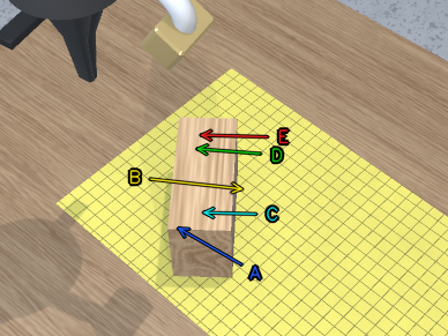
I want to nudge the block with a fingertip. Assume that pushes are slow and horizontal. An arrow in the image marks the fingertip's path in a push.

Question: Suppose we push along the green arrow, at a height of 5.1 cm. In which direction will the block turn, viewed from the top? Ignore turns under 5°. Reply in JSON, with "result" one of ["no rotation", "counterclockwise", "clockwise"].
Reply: {"result": "counterclockwise"}
